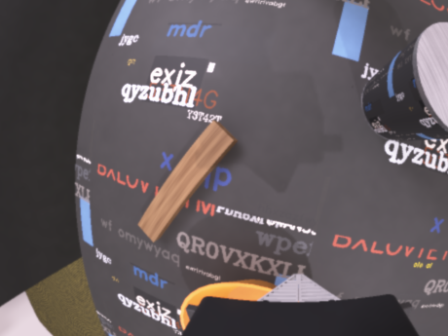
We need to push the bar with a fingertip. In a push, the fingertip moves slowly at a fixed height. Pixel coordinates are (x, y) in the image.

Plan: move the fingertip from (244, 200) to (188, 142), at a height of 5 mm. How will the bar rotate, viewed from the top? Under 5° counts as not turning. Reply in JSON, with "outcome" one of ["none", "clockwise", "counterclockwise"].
{"outcome": "counterclockwise"}
